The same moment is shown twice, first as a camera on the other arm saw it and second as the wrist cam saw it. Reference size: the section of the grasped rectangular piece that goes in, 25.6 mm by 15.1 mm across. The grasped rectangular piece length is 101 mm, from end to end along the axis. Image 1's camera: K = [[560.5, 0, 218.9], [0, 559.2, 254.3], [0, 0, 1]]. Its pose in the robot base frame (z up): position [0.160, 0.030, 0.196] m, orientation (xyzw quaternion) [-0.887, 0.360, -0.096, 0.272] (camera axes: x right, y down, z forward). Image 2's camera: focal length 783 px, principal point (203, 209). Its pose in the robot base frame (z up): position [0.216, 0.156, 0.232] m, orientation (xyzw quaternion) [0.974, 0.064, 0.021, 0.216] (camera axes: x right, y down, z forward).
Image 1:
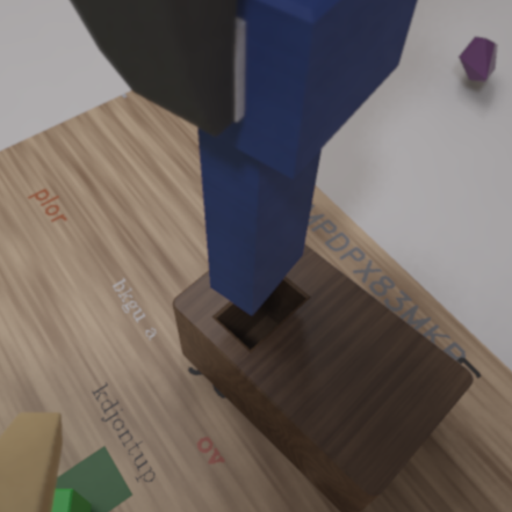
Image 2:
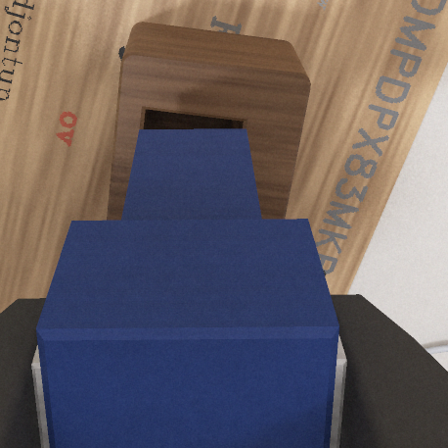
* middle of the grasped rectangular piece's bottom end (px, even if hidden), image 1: (257, 272)
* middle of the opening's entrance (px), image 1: (261, 306)
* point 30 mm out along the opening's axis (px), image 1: (265, 255)
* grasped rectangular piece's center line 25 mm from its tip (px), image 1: (260, 222)
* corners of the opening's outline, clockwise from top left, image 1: (215, 316), (272, 268), (306, 297), (250, 349)
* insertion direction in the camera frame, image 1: [0.03, 0.55, 0.83]
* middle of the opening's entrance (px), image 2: (190, 144)
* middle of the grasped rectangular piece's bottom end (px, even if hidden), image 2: (193, 157)
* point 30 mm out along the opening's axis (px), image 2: (190, 189)
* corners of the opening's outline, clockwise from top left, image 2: (145, 110), (243, 122), (234, 176), (139, 165)
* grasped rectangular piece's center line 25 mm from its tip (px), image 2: (192, 200)
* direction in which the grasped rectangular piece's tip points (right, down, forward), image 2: [-0.01, -0.43, 0.90]
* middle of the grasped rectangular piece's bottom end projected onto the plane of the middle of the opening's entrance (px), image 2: (193, 133)
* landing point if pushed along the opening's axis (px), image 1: (255, 300)

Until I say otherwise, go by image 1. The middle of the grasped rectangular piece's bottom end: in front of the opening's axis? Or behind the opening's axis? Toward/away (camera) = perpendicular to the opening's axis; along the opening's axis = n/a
behind

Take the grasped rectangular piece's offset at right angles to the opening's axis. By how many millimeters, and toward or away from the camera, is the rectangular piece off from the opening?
2 mm away from the camera.

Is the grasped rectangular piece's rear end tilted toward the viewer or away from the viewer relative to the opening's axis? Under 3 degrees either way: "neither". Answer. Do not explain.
neither

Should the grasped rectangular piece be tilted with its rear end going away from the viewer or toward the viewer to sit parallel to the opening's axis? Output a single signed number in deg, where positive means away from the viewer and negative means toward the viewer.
0

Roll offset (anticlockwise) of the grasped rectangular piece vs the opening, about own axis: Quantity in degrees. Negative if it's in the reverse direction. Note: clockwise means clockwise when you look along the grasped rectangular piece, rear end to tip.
8

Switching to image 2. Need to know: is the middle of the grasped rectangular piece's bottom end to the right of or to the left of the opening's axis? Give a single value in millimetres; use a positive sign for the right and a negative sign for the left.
1
